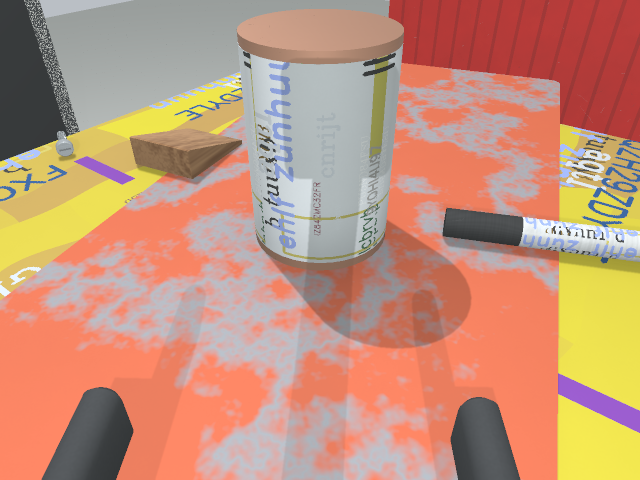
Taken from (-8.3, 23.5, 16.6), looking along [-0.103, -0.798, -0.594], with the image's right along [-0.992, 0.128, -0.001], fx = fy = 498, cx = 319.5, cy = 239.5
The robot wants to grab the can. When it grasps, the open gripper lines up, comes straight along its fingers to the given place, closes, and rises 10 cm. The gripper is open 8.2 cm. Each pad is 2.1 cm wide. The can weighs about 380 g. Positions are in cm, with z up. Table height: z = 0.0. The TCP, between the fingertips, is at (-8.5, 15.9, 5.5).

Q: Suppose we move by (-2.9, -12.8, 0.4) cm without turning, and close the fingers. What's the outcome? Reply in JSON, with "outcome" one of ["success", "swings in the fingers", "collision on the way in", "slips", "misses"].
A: {"outcome": "slips"}
